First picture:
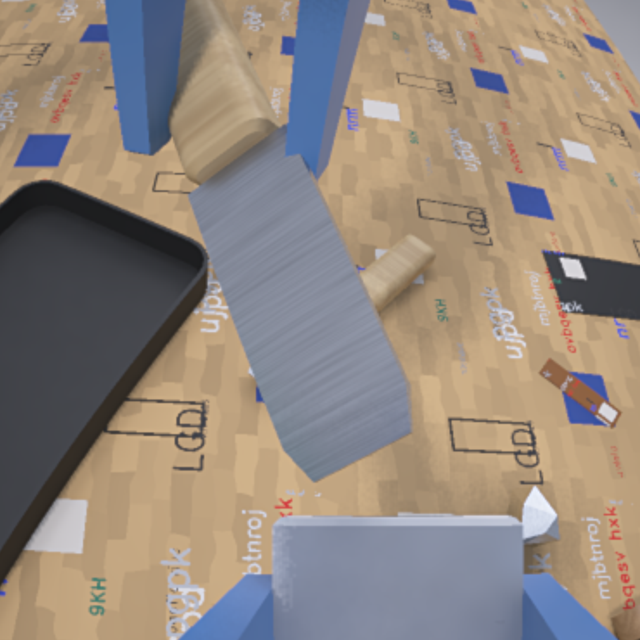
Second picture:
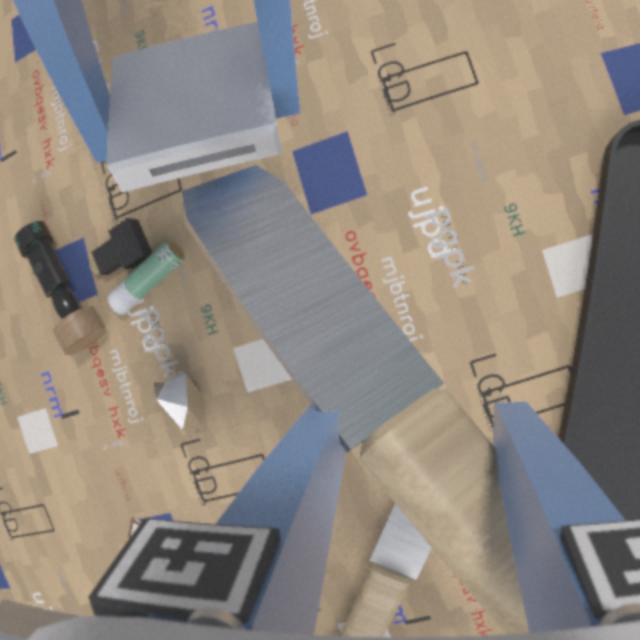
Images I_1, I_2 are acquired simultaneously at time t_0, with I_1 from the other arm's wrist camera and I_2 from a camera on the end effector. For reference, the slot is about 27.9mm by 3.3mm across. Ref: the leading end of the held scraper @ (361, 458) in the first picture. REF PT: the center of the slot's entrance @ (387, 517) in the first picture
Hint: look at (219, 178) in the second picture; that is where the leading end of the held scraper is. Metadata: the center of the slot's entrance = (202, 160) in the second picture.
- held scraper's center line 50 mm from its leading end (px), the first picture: (266, 231)
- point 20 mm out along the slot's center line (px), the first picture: (387, 408)
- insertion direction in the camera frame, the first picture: [0.00, 1.00, -0.06]
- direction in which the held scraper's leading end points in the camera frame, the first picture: [0.40, 0.90, -0.16]
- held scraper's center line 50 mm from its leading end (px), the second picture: (341, 343)
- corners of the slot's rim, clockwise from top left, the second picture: (148, 169), (254, 143), (256, 152), (152, 177)
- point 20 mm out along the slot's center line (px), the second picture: (208, 224)
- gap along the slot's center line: 10.6 mm
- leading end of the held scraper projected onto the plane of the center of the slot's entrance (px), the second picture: (216, 145)
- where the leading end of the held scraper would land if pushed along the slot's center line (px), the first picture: (361, 518)
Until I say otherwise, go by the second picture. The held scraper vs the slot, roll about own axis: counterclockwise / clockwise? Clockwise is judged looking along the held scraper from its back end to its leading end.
clockwise
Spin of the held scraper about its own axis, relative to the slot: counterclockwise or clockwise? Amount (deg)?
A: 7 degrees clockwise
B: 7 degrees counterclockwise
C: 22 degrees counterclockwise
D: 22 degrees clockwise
D
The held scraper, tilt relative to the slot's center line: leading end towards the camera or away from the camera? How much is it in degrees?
towards, 3 degrees
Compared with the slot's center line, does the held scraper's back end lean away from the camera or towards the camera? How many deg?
away, 3 degrees
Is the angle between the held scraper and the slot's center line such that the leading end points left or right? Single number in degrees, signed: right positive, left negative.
-24
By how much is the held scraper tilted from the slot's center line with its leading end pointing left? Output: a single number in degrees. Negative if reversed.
24
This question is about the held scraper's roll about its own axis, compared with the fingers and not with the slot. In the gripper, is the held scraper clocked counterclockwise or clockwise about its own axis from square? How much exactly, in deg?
clockwise, 29 degrees
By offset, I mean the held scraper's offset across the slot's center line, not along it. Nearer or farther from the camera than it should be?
nearer
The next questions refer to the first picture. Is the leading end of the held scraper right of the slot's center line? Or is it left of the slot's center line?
left
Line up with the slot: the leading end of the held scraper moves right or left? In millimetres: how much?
right, 4.7 mm
